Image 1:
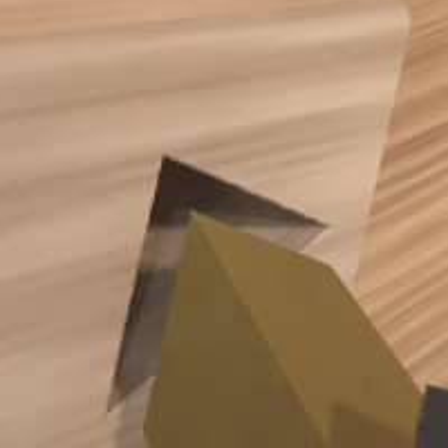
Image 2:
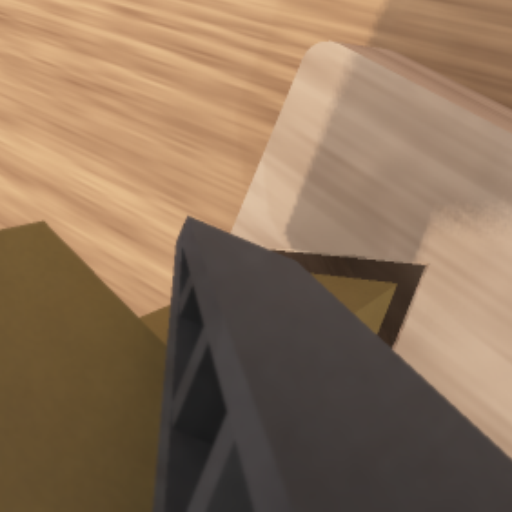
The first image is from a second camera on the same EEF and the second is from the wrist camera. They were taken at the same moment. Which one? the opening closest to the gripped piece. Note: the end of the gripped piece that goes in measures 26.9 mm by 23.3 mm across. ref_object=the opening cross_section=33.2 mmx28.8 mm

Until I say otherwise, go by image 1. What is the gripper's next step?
It's lined up and straight, so guide it straight in.
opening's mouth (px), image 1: [207, 266]
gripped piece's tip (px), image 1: [226, 300]
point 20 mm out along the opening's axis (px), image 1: [276, 390]
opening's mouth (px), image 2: [341, 315]
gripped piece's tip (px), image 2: [328, 324]
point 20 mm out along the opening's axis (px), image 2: [295, 347]
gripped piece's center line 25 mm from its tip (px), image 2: [262, 368]
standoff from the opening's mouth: 6.1 mm
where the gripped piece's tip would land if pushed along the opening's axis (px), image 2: [341, 316]
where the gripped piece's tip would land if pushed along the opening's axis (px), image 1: [207, 266]

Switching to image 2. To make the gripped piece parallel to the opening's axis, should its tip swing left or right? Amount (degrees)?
0 degrees
